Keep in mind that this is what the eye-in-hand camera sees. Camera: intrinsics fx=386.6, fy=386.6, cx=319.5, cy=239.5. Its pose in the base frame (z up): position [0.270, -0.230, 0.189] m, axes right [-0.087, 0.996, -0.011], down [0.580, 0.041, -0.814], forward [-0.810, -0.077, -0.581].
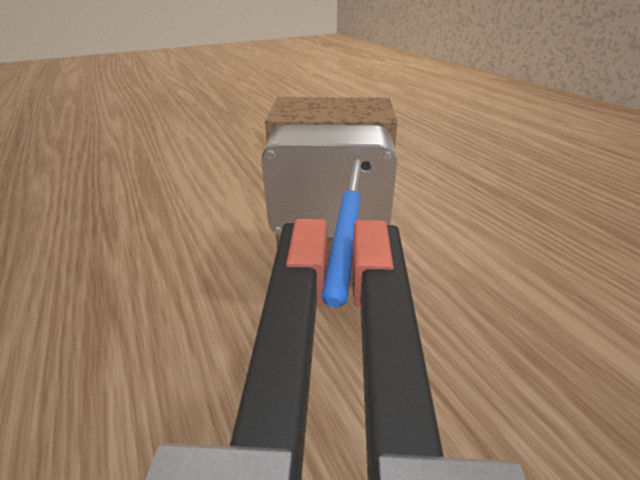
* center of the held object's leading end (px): (358, 159)
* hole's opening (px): (365, 166)
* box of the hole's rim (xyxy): [360, 161, 370, 171]
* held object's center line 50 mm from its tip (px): (349, 211)
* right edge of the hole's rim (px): (370, 166)
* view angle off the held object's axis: 24°
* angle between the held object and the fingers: 5°
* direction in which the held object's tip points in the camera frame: [0.15, -0.58, 0.80]
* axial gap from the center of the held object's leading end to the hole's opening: 1.3 mm
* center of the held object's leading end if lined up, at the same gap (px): (365, 167)
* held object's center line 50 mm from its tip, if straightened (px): (361, 211)
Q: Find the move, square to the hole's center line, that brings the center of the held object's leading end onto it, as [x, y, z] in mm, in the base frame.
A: [-0.1, 4.1, -4.6]
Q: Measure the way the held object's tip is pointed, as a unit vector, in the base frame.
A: [-1.00, 0.06, 0.00]
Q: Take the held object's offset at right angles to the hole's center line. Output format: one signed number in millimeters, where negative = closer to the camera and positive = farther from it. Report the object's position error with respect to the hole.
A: -5.0
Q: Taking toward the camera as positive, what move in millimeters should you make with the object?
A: -5.0 mm
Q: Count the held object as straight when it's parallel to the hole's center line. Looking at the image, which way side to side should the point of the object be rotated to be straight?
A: Left
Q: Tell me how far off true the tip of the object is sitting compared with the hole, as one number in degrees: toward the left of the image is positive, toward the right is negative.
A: -5°
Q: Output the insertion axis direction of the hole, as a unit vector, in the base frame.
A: [-1.00, -0.03, 0.00]
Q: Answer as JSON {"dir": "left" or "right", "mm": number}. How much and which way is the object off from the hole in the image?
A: {"dir": "left", "mm": 3.5}
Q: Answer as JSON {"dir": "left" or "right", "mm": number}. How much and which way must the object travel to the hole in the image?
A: {"dir": "right", "mm": 3.5}
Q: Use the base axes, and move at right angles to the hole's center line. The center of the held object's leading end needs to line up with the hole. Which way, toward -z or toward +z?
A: -z
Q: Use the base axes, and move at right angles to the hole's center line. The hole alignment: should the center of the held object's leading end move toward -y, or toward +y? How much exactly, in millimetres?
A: +y, 4.1 mm
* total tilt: 5°
